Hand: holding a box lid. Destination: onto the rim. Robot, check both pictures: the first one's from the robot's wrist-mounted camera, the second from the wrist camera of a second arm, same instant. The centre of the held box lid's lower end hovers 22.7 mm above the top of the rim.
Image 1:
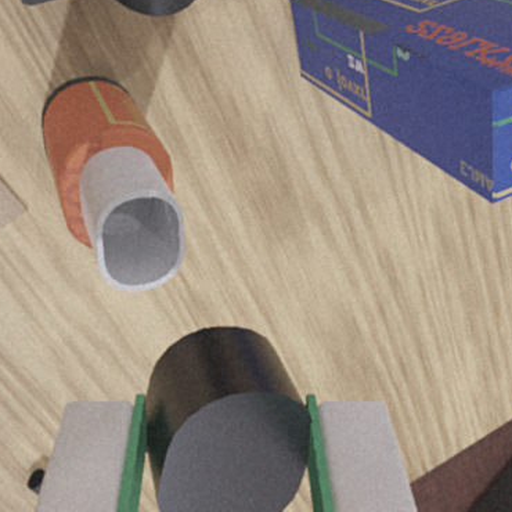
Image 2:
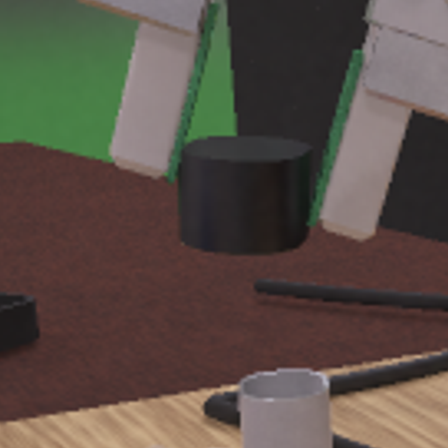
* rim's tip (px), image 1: x=141, y=242
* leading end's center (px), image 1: x=211, y=393
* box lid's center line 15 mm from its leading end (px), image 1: x=236, y=465
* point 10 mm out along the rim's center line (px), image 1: x=155, y=273
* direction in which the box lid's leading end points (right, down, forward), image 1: [-0.26, -0.37, 0.90]
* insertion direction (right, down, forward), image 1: [-0.34, -0.41, 0.85]
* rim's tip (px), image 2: x=283, y=384
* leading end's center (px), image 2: x=244, y=238
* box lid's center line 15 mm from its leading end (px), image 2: x=245, y=151
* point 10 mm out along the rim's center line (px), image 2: x=279, y=327
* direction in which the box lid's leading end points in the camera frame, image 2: [-0.04, 0.90, 0.43]
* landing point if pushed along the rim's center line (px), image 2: x=254, y=364
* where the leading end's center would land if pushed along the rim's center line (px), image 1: x=173, y=310

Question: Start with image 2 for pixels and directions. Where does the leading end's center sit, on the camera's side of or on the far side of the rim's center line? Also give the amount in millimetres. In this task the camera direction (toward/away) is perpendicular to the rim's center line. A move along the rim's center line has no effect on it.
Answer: far side, 16.5 mm

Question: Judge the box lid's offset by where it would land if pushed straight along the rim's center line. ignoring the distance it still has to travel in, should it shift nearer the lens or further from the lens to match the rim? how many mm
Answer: nearer the lens, 16.5 mm

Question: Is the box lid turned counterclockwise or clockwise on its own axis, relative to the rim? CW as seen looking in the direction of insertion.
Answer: clockwise

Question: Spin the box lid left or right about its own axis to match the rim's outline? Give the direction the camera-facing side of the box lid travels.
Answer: right

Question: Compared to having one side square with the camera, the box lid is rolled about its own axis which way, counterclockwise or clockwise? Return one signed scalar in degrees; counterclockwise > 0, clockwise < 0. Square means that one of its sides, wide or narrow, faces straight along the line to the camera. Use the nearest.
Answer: -14

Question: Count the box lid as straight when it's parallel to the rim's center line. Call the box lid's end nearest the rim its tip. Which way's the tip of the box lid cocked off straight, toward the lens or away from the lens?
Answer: Away

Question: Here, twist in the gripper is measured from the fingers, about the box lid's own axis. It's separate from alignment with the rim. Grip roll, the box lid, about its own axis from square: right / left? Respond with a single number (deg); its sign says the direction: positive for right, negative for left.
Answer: -13

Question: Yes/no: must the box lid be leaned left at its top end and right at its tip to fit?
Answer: yes

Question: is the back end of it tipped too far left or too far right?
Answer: right

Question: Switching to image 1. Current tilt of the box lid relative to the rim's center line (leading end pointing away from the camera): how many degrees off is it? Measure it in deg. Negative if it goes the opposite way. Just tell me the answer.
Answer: 5
